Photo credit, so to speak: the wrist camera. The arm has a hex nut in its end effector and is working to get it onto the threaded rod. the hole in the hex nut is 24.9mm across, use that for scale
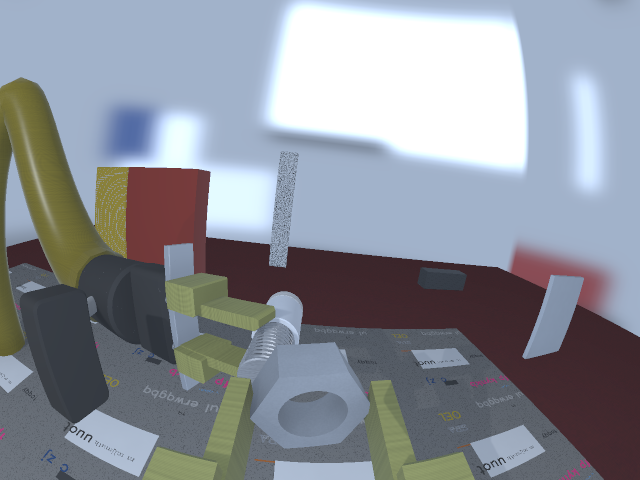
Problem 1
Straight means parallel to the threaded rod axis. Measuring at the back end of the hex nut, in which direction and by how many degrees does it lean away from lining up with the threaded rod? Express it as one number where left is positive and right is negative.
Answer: -10°

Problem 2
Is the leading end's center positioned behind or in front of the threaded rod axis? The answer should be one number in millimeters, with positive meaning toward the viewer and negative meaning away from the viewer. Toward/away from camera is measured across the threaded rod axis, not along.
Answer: 6

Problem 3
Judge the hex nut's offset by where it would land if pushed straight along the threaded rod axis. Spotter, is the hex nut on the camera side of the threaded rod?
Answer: Yes

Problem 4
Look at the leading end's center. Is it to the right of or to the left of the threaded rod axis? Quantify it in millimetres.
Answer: Right, 18 mm

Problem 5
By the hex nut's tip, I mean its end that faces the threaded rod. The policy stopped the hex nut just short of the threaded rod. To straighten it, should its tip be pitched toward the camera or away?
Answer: Its tip should be pitched away from the camera.
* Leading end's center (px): (305, 381)
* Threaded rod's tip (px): (261, 380)
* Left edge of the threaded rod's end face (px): (237, 375)
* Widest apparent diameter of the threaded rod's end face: 50 px
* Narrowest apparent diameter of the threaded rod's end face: 38 px
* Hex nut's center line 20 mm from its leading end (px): (313, 415)
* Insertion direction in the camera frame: [-0.02, -0.08, 1.00]
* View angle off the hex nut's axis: 40°
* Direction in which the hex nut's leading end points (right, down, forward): [-0.18, -0.15, 0.97]
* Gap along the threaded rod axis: 4 mm
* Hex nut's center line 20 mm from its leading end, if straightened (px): (304, 413)
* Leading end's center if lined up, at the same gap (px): (260, 385)
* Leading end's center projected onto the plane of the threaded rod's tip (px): (305, 377)
